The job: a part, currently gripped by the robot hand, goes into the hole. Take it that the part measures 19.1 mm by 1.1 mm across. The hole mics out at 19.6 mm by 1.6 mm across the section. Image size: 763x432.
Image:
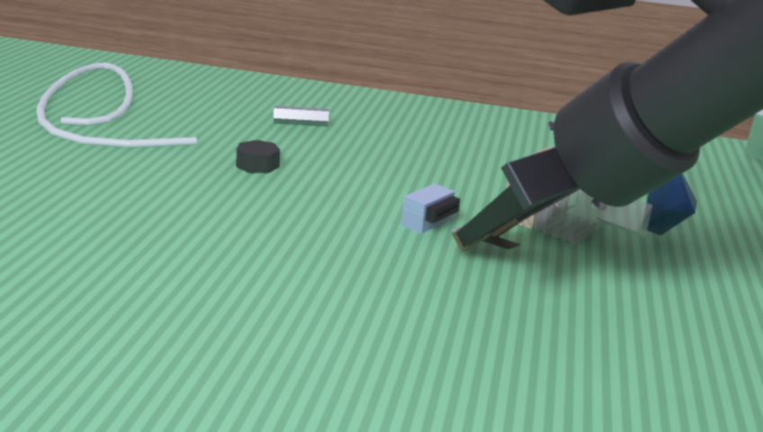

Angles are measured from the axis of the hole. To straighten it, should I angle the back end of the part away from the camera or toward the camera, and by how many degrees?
Toward the camera, 7 degrees

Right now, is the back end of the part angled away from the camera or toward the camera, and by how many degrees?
Away from the camera, 7 degrees

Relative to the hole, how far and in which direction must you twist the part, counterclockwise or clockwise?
Twist it 13° counterclockwise.

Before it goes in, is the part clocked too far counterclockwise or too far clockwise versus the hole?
clockwise

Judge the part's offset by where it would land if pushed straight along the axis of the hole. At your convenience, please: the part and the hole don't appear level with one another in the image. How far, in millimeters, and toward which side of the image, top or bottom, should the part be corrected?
Toward the top, 6.8 mm

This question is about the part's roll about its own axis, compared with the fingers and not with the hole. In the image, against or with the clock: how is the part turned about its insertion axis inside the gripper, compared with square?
with the clock

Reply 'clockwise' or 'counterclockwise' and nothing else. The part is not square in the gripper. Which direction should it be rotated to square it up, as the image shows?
counterclockwise

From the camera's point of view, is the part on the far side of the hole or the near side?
The near side

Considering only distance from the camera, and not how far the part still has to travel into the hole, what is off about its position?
It is too close to the camera

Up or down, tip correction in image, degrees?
Up 3°

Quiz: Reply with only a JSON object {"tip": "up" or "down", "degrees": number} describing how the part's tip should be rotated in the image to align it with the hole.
{"tip": "up", "degrees": 3}
